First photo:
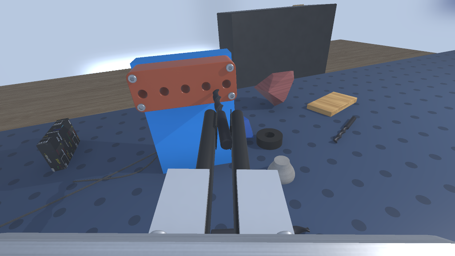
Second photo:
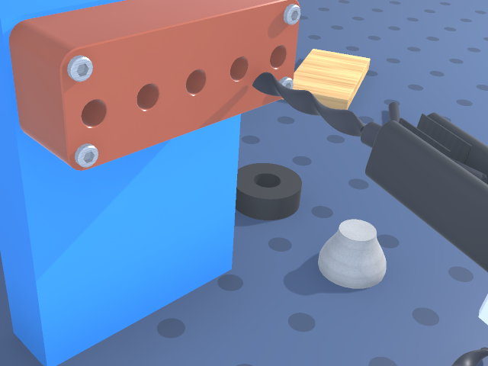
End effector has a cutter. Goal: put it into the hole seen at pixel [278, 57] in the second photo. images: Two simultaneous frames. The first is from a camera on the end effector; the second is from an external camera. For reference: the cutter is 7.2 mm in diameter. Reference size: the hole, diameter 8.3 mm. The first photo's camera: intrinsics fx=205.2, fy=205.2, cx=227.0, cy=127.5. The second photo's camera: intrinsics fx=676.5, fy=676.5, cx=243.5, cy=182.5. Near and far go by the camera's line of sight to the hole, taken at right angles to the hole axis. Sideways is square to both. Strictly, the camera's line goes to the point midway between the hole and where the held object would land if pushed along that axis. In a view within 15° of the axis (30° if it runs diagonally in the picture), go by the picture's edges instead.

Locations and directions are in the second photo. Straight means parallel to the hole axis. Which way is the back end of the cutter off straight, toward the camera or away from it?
Toward the camera, by 2°.
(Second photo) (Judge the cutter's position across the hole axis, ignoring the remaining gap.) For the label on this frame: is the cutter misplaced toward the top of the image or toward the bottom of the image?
Bottom
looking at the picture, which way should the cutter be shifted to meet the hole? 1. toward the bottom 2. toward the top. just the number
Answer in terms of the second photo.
2
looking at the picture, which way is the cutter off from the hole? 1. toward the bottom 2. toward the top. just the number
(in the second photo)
1
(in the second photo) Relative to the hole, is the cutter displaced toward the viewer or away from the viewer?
Toward the viewer
